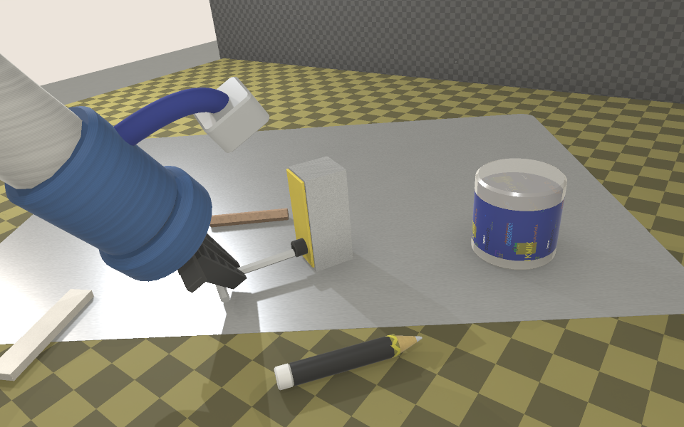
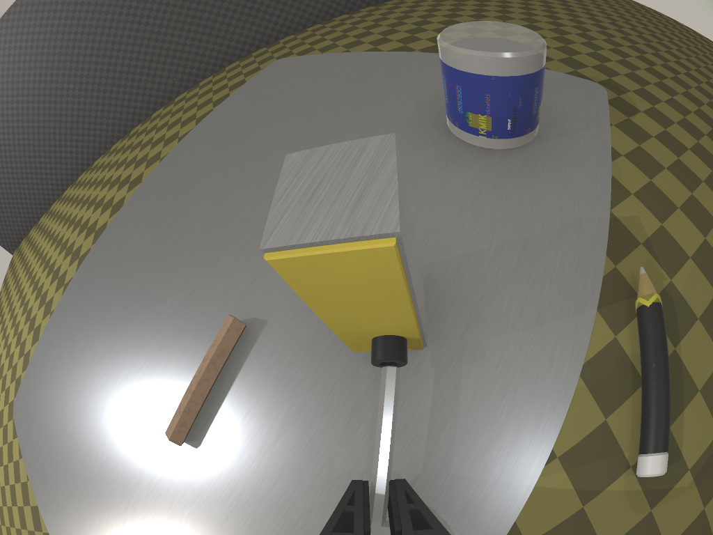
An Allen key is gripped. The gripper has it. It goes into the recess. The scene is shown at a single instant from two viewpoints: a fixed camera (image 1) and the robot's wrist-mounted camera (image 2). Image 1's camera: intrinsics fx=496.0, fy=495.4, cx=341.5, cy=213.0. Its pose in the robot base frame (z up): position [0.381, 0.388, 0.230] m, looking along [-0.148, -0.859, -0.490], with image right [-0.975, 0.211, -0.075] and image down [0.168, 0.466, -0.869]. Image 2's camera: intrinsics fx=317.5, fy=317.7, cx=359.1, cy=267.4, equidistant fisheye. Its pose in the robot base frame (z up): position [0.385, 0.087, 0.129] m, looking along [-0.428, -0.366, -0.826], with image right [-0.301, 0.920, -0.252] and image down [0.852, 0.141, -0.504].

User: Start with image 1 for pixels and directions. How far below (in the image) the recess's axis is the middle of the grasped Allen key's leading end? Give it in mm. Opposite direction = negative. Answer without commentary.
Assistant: 2

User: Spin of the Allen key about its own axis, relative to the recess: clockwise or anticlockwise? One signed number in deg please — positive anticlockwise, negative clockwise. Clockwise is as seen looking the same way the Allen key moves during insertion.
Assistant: -15

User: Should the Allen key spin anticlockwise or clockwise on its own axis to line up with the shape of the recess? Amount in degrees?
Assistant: 15° anticlockwise

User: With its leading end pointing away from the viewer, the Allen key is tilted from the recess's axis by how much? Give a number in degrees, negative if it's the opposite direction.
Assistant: -5

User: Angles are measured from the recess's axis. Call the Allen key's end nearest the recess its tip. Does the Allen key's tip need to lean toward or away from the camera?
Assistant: It needs to lean away from the camera.
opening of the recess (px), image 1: (294, 249)
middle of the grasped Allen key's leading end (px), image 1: (294, 252)
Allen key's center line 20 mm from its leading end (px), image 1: (269, 261)
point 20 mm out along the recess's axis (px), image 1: (269, 257)
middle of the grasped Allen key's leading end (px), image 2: (391, 367)
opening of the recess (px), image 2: (389, 364)
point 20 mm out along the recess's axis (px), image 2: (388, 420)
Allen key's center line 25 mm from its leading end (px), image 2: (385, 435)
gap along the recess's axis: 0 mm
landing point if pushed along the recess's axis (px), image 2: (391, 366)
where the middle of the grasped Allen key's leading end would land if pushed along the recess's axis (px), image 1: (294, 252)
